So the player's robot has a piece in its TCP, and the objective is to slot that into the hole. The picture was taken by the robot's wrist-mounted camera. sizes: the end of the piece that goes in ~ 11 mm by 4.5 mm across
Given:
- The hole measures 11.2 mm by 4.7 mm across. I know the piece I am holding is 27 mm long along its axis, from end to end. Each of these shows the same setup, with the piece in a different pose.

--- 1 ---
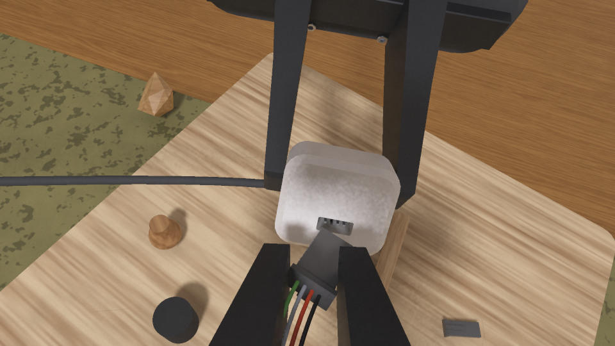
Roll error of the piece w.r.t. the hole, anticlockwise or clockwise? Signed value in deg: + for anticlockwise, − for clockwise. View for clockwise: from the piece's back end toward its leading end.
-15
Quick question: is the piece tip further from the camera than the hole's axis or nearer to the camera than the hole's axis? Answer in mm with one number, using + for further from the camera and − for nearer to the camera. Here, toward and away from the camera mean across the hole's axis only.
+2.0
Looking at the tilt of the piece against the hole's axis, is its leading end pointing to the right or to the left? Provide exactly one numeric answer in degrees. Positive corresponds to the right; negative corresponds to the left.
+14
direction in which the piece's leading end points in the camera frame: [0.30, -0.24, 0.92]
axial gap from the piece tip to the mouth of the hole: 5.9 mm

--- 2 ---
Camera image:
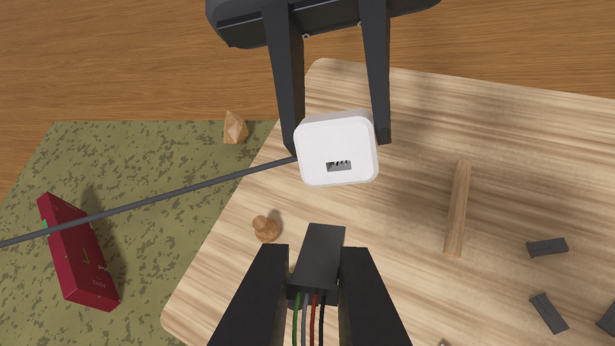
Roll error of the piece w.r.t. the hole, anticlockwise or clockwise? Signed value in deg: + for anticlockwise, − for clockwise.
-12
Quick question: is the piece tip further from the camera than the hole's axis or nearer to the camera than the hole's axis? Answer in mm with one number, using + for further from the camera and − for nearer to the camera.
-4.5
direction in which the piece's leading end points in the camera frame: [0.19, -0.43, 0.88]
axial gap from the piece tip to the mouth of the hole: 61.7 mm

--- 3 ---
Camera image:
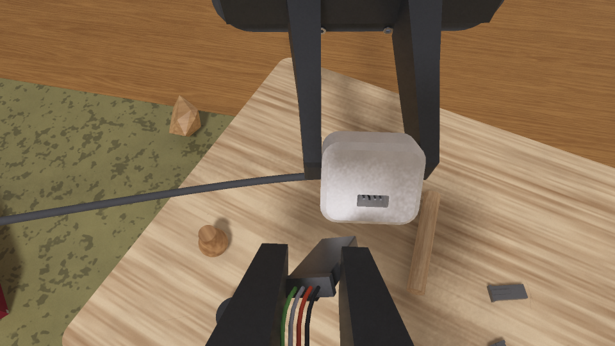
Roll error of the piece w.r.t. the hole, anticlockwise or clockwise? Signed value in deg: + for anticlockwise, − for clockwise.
+17
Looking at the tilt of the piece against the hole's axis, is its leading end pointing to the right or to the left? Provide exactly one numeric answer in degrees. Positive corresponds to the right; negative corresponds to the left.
+17
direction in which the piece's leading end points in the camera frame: [0.37, -0.21, 0.91]
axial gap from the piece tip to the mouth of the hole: 25.0 mm

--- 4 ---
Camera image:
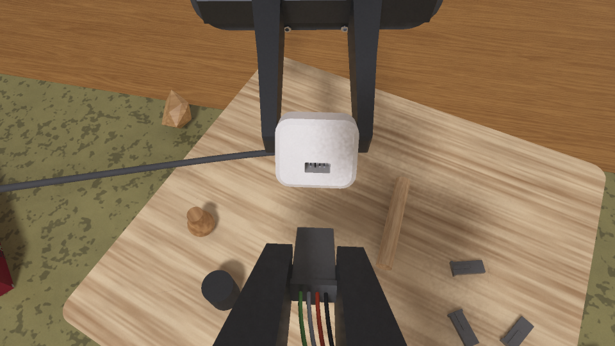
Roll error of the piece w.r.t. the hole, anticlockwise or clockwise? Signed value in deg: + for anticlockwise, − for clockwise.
0
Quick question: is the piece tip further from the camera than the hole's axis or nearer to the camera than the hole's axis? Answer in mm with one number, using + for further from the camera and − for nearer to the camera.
0.0
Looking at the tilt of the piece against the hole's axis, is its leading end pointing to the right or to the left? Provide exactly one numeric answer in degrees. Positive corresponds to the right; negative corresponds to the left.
0
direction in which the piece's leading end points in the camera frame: [0.04, -0.37, 0.93]
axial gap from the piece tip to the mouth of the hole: 55.8 mm

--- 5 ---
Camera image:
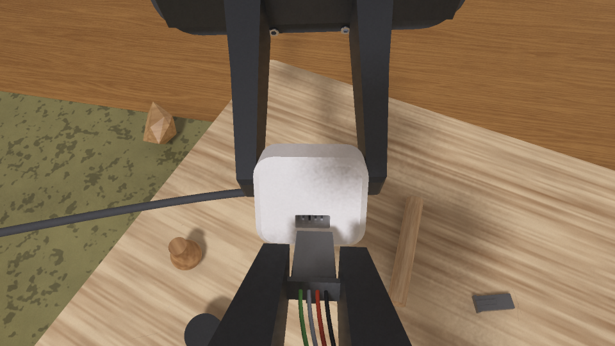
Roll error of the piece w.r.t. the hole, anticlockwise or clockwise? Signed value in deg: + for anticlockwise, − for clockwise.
-1
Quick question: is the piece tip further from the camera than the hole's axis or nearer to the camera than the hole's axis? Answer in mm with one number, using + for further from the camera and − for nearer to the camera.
+1.3
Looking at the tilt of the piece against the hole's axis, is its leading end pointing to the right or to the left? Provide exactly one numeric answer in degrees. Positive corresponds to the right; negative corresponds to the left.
0
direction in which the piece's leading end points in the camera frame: [0.04, -0.30, 0.95]
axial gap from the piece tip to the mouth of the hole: 7.5 mm

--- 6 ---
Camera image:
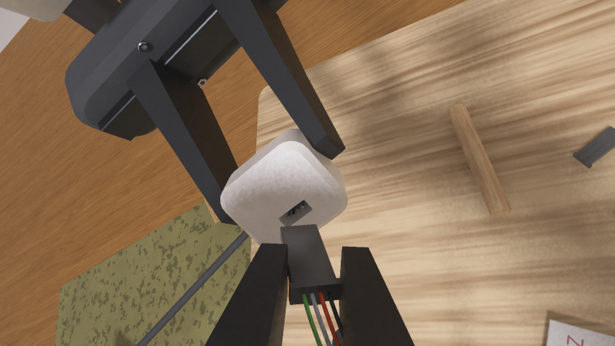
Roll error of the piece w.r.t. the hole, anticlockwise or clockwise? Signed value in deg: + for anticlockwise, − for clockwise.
-41
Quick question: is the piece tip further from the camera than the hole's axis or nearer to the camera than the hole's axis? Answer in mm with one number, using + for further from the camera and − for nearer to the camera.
-0.8
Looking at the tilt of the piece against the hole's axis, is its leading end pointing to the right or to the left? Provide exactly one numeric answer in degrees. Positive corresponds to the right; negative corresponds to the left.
-11
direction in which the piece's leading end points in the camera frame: [-0.17, -0.41, 0.90]
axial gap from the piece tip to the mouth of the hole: 11.8 mm

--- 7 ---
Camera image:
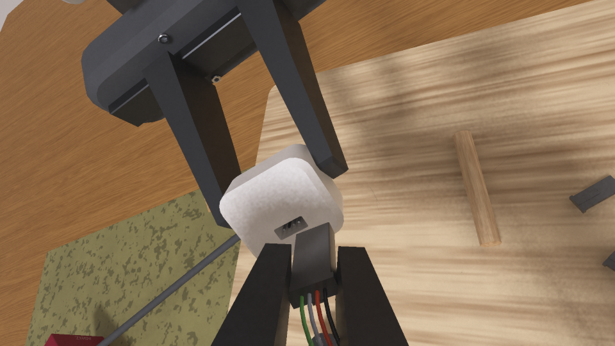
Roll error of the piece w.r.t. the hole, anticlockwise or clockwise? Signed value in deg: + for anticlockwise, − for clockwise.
-8
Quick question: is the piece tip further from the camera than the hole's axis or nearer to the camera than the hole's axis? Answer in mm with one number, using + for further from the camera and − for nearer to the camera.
-6.4
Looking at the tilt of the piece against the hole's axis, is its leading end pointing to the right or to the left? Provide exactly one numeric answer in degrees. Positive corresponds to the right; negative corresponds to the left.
-2
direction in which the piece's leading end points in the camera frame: [0.04, -0.37, 0.93]
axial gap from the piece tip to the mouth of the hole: 11.2 mm

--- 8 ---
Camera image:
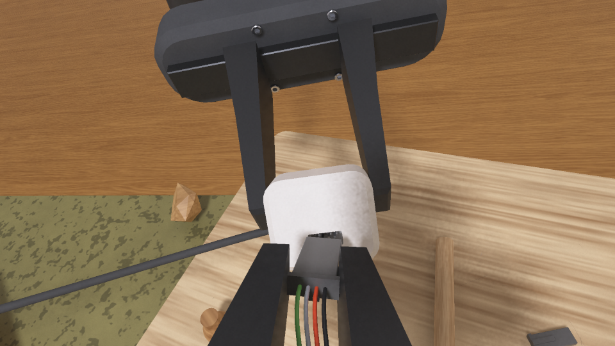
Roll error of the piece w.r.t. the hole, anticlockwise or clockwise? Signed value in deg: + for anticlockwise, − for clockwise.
-11
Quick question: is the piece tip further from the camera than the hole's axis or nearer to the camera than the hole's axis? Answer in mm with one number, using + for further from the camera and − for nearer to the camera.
-1.5
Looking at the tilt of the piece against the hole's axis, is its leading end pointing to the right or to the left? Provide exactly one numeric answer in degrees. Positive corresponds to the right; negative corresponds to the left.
+4
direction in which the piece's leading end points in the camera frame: [0.14, -0.19, 0.97]
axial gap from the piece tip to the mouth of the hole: 8.7 mm
